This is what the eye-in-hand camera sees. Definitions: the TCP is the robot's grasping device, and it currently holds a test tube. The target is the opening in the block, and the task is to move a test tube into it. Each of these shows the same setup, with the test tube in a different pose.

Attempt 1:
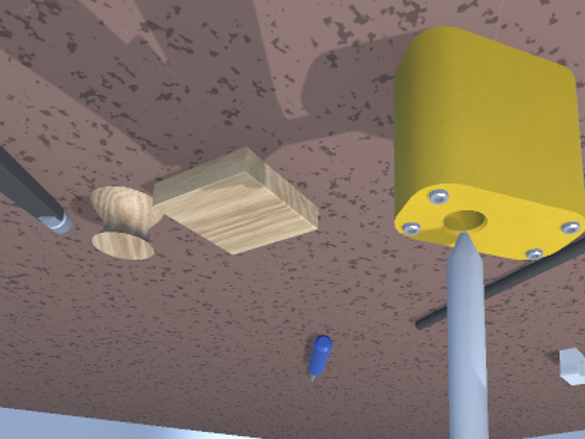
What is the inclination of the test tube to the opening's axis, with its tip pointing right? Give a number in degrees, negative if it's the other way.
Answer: 0
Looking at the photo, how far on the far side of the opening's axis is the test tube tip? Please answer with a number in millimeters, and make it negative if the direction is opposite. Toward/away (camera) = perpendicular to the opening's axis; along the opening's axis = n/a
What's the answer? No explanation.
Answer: 5.2
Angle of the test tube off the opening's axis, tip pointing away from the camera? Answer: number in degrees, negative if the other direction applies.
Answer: 1
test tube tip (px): [463, 234]

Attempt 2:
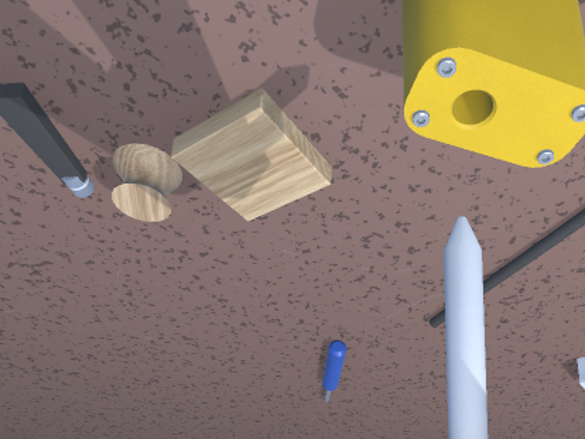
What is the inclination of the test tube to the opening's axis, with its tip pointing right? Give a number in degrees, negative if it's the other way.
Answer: 2
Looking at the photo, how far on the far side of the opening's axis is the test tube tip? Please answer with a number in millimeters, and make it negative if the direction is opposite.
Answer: 5.1
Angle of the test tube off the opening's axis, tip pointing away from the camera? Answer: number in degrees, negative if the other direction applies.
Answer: -16
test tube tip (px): [461, 218]

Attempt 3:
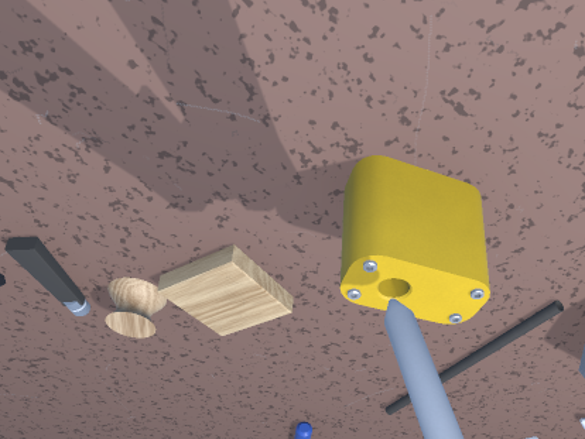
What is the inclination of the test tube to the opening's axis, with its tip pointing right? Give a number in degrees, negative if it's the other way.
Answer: -14
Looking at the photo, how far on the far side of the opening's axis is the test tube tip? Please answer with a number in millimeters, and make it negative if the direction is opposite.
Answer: -8.4
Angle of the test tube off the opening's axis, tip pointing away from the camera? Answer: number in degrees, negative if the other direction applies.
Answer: 12
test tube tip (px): [392, 301]

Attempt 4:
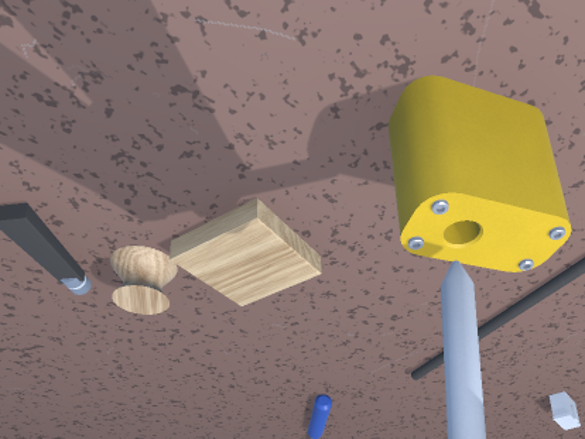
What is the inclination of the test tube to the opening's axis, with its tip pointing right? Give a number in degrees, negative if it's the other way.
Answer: 4
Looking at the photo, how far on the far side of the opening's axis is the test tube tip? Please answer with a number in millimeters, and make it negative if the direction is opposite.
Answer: 3.6
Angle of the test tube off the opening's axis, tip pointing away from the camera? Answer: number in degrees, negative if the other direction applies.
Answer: 4
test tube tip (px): [455, 263]

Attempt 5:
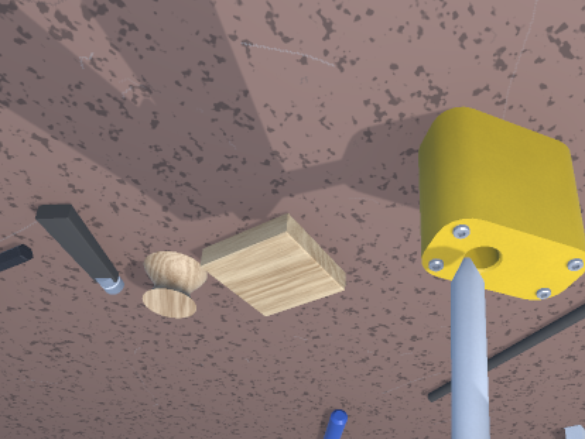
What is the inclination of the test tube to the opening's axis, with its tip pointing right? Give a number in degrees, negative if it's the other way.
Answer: 2
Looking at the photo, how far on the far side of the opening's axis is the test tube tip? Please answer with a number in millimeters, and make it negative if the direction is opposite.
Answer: -4.2
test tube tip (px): [466, 259]

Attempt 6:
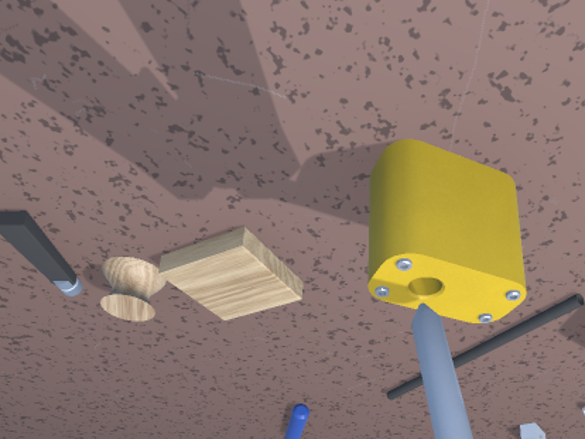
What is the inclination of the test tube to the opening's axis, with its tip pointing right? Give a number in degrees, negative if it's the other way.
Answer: -8
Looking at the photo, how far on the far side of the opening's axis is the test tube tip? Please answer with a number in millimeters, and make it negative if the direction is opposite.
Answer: 4.9
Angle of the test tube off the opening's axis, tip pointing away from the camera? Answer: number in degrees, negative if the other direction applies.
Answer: 19
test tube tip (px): [422, 305]

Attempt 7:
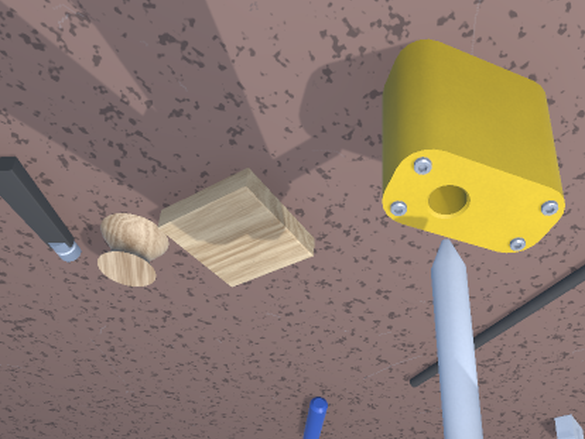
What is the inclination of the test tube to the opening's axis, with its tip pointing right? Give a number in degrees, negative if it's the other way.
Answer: -2
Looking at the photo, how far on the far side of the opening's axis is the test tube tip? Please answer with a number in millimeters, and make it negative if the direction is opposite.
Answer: 4.6
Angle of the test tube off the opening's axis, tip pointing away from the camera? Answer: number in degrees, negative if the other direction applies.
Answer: -9
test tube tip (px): [445, 241]

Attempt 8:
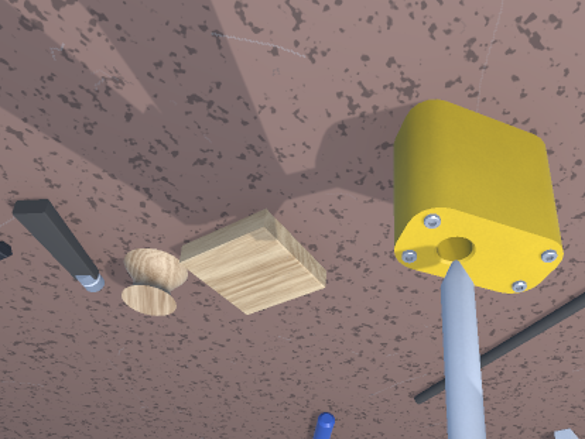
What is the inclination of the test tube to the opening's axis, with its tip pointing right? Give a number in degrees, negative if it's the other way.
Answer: 0
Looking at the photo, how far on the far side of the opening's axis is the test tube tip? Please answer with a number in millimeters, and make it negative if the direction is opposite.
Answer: 0.0
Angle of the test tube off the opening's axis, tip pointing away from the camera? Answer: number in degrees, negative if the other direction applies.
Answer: 0
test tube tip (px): [455, 263]
